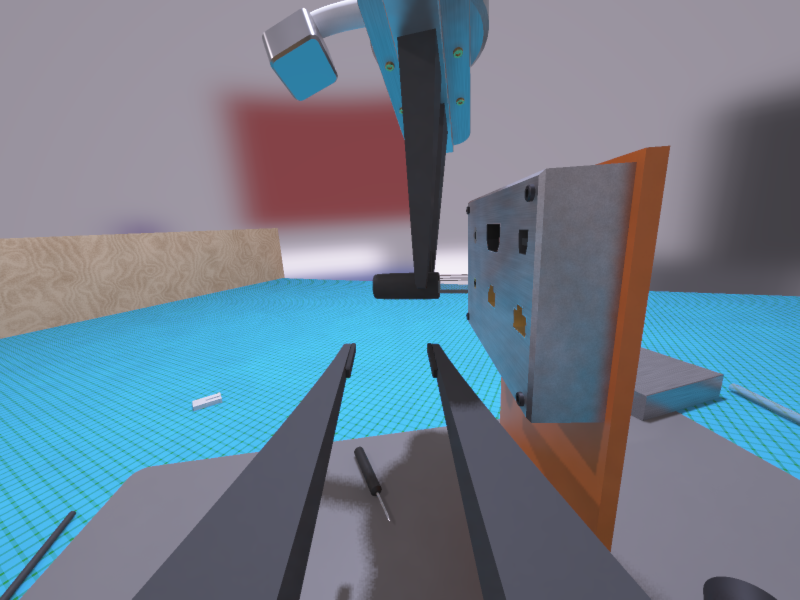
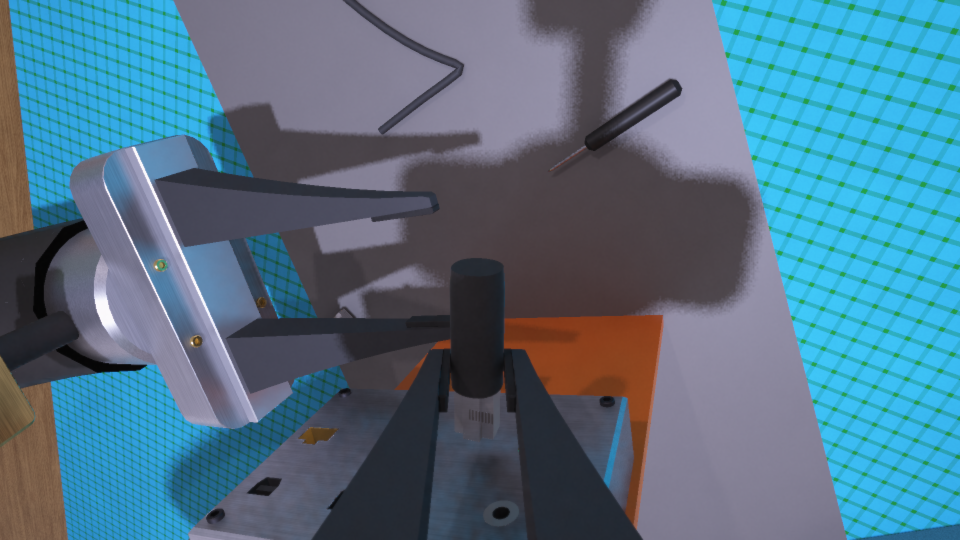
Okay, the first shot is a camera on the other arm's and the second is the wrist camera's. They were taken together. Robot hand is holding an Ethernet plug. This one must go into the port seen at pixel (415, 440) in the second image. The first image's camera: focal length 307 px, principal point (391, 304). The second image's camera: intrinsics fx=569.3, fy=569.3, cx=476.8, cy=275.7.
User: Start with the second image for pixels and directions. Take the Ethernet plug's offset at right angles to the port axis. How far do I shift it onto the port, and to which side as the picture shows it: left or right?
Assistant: 18.8 mm to the left
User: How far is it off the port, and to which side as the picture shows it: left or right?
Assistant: 18.8 mm to the right
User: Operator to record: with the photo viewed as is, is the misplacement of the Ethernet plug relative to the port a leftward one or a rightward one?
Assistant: Rightward
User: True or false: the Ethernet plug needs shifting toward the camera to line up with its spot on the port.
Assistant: False
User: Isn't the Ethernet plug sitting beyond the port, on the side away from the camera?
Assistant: No
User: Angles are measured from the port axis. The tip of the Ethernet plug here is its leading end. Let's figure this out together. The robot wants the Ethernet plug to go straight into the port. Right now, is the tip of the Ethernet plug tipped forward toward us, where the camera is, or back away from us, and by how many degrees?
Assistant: Back away from us, 5.2 degrees.
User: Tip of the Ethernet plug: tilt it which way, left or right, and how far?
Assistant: 9.2° to the right
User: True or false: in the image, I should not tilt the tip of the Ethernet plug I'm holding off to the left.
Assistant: True
